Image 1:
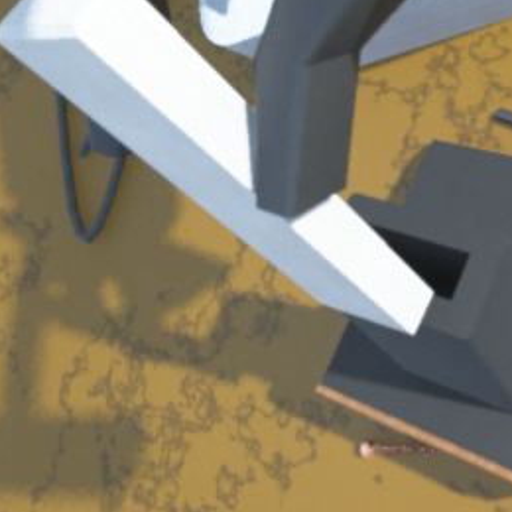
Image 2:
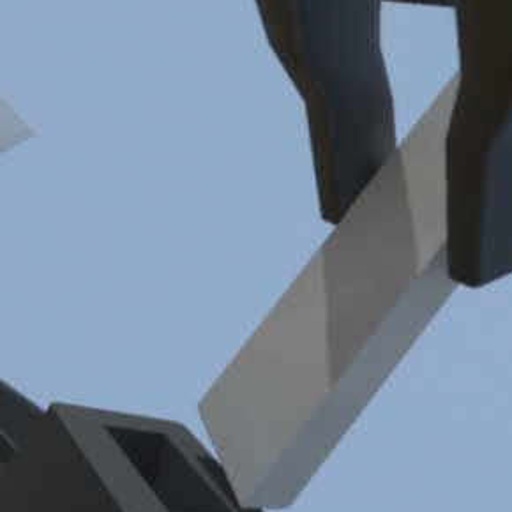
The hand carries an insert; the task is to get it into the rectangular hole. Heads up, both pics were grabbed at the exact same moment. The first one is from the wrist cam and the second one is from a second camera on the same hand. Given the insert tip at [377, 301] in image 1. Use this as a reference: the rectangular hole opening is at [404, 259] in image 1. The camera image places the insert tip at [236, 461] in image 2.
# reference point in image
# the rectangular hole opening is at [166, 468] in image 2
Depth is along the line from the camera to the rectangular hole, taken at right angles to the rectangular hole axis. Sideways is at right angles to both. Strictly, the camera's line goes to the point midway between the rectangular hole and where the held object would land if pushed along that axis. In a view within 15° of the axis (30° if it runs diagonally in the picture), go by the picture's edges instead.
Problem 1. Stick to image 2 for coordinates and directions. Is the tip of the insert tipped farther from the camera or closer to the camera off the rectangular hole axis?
farther
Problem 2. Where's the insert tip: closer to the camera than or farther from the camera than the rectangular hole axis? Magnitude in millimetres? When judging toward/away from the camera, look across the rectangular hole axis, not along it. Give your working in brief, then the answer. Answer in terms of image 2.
Image 2: tip at [236, 461], rectangular hole at [166, 468]
Image 1: tip at [377, 301], rectangular hole at [404, 259]
Let g be the gap along the axis, d the offset away from image 2's camera, and s the offset to the right in image 2
s ≈ 8.6 mm
In image 2 it looks 4.5 mm out along the axis: 0.94 g + 0.35 d - 0.01 s = 4.5
In image 1 it looks -3.3 mm out along the axis: 0.5 g - 0.86 d + 0.1 s = -3.3
Solving: g = 2.5 mm, d = 6.3 mm
=> farther, 6.3 mm
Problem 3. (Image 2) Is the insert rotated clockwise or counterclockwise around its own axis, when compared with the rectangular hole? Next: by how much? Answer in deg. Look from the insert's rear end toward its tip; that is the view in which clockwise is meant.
clockwise, 1 degree
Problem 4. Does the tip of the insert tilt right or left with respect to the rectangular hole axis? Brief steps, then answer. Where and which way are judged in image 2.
Tip at [236, 461]
50 mm back along its center line: [417, 224]
If it were straight, that would be at [389, 206]
The difference has a component of 30.3 px right
At about 5.69 px/mm, that's 30.3 / 5.69 = 5.3 mm
Its rear end leans asin(5.3 / 50) = 6° that way, so its tip points left
=> left
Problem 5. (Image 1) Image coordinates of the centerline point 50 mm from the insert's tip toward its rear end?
[216, 156]
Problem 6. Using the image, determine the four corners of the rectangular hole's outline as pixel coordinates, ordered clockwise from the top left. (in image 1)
[363, 221], [470, 253], [451, 301], [342, 264]
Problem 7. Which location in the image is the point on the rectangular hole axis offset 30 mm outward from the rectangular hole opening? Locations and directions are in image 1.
[352, 189]
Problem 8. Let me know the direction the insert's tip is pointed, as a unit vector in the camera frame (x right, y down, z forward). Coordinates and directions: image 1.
[0.49, 0.59, 0.63]
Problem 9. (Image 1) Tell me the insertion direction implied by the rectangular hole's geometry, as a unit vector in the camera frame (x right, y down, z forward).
[0.33, 0.54, 0.77]
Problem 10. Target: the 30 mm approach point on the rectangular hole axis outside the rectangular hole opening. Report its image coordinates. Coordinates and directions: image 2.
[274, 295]
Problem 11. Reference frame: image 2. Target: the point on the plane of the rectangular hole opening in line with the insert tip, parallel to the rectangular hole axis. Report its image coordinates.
[227, 475]
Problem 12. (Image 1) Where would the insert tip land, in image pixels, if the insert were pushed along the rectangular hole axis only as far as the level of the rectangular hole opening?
[382, 305]
